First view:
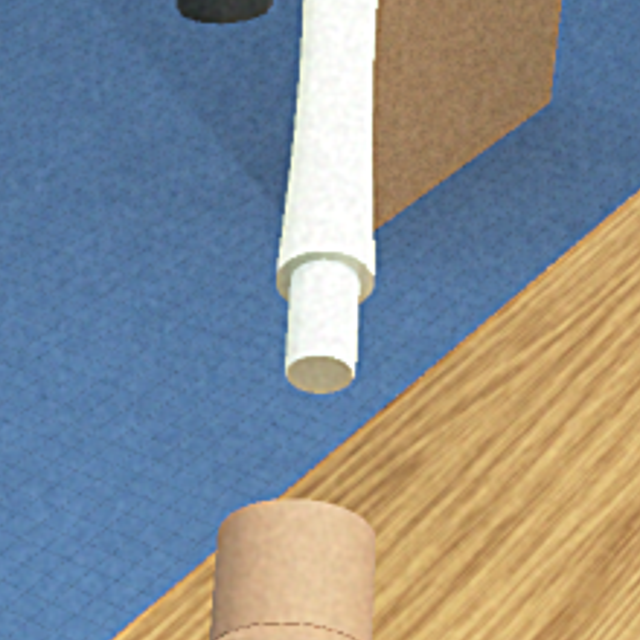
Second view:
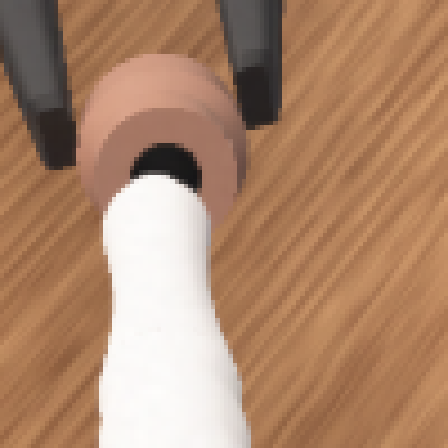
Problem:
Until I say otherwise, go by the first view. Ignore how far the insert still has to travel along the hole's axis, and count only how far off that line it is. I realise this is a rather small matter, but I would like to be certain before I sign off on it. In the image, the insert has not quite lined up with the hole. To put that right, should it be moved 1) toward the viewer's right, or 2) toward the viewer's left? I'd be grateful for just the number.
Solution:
2
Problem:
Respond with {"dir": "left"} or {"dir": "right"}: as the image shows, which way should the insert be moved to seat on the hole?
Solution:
{"dir": "left"}
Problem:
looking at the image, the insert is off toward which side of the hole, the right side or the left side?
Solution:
the right side
